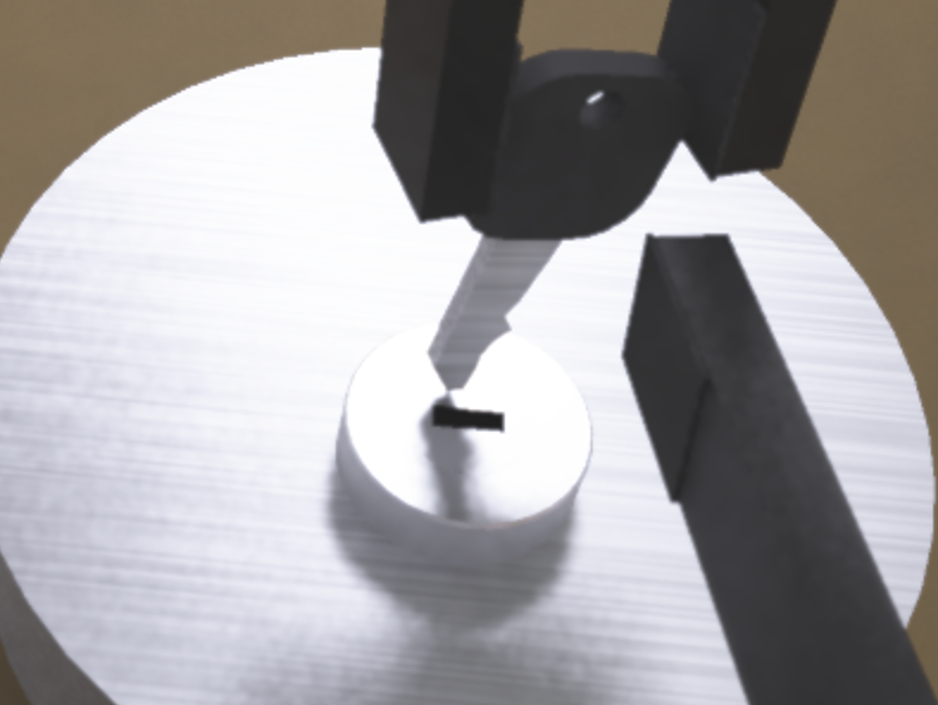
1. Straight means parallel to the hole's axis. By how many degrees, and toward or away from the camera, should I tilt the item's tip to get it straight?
12 degrees, away from the camera.
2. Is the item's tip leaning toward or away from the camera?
It's leaning toward the camera.
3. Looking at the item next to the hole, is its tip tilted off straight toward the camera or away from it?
Its tip is tilted off toward the camera.
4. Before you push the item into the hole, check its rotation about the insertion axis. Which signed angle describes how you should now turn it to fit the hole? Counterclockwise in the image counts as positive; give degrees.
-18°
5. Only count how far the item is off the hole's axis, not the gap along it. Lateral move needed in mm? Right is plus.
3 mm
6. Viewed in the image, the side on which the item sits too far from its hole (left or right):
Left
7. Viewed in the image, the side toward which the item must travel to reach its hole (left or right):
Right
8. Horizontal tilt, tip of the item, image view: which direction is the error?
Left
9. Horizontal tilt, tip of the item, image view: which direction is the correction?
Right
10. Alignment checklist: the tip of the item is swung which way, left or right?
left
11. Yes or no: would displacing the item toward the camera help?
Yes
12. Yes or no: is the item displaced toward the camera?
No
